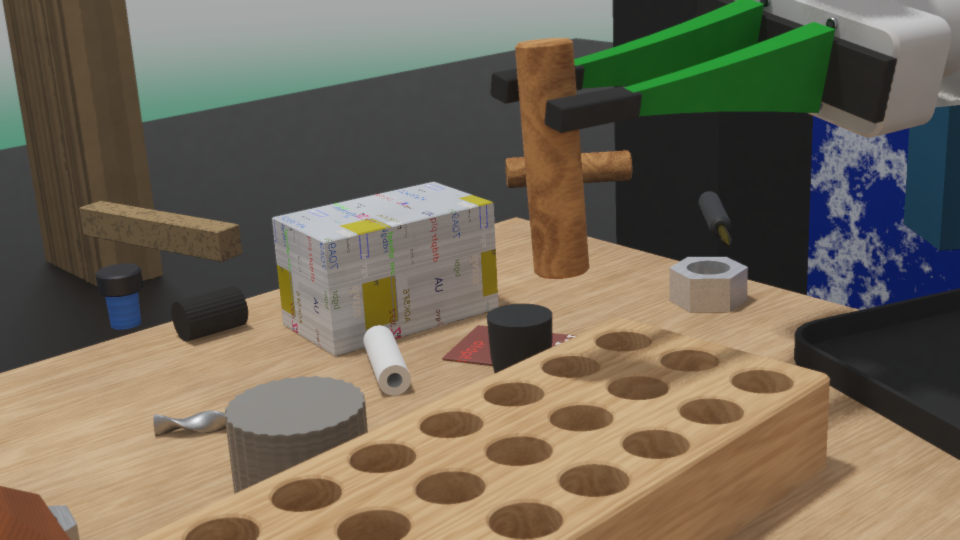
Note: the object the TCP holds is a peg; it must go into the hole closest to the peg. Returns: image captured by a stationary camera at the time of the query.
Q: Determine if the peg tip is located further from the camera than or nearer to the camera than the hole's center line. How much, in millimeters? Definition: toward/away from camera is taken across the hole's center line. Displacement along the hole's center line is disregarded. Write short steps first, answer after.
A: Tip at x=561, y=272, hole at x=571, y=365
Gap along the axis ≈ 36.7 mm
Pushed straight in, it lands at x=564, y=368
Its miss has a component of 3.4 px nearer to the camera
Scale that way ≈ 1.1 px/mm
Offset = 3.4 / 1.1 = 3.1 mm
Final answer: 3.1 mm nearer
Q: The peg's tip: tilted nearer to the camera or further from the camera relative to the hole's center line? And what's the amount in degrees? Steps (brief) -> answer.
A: If it were straight, the peg would be seen about 71° from end-on
It's seen about 75° from end-on
Its tail end leans 75 - 71 = 4° further from the camera, so its tip points nearer to the camera
Final answer: 4° nearer
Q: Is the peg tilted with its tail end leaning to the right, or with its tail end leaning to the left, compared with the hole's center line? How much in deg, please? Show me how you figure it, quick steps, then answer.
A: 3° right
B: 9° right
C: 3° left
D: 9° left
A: Tip at x=561, y=272
50 mm back along its center line: x=550, y=131
If it were straight, that would be at x=557, y=133
The difference has a component of 6.9 px to the left
At about 2.95 px/mm, that's 6.9 / 2.95 = 2.3 mm
Its tail end leans asin(2.3 / 50) = 3° that way, so its tip points to the right
Final answer: C
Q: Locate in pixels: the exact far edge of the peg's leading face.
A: x=561, y=266
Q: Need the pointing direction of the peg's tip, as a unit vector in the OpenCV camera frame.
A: [0.09, 0.96, 0.25]
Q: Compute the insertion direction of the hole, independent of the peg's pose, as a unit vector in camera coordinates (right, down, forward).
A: [0.05, 0.95, 0.32]
